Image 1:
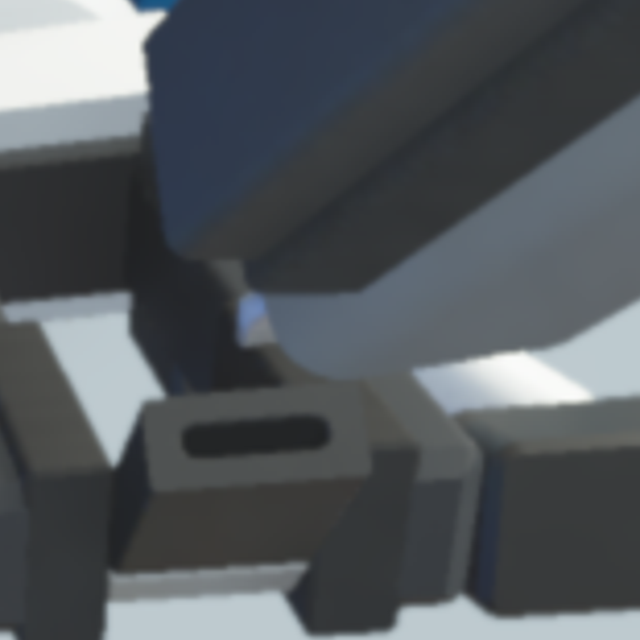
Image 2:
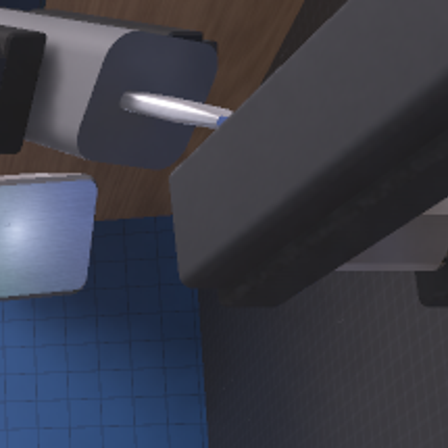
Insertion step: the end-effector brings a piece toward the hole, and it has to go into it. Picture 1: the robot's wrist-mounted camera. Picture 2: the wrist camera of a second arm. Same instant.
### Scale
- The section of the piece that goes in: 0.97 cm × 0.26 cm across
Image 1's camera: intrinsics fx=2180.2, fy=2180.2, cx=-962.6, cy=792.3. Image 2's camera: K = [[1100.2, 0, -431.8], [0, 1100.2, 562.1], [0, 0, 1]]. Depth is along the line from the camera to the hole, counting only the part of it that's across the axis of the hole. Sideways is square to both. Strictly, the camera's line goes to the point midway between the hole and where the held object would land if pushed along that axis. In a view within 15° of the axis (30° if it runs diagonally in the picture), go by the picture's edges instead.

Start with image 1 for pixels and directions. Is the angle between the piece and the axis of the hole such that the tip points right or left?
left
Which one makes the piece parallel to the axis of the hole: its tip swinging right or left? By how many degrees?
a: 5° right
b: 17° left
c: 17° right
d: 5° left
c
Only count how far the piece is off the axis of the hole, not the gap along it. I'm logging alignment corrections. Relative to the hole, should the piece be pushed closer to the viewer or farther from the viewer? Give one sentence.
It should be pushed farther from the viewer.
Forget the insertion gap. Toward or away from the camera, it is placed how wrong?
Too much toward the camera
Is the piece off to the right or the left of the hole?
It's off to the left.
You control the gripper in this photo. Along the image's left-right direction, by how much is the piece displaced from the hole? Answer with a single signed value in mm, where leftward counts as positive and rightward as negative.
+2.2 mm
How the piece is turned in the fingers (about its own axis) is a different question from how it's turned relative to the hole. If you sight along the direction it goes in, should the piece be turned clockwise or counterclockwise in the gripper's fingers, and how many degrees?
Clockwise, 8 degrees
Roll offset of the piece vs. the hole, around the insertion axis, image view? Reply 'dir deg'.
ccw 10
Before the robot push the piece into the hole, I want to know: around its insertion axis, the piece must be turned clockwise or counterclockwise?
Clockwise
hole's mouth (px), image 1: (254, 436)
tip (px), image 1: (269, 334)
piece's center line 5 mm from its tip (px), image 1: (311, 303)
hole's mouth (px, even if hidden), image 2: (275, 162)
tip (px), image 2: (230, 122)
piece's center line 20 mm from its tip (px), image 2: (126, 98)
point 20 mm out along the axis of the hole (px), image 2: (200, 113)
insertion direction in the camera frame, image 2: [0.00, 0.62, -0.79]
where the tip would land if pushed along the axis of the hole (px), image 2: (297, 165)
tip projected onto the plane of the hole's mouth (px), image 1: (214, 443)
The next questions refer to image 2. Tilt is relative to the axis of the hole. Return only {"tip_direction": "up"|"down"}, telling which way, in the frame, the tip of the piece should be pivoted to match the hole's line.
{"tip_direction": "down"}
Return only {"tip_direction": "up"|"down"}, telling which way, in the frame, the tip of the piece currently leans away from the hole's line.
{"tip_direction": "up"}
